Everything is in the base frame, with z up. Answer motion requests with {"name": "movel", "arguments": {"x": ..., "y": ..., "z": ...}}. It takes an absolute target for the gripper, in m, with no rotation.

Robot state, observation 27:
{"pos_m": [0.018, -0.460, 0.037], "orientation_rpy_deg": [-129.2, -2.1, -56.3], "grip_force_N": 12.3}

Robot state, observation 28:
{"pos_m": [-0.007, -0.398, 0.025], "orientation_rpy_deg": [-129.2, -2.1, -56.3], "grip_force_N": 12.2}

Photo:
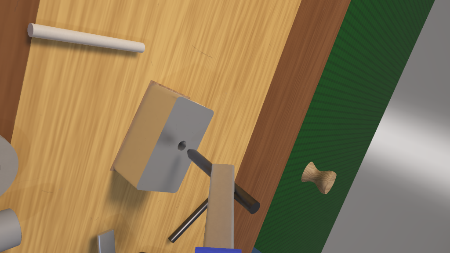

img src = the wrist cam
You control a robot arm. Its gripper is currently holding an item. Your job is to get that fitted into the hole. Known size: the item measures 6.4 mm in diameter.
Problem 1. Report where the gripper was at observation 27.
[0.018, -0.460, 0.037]
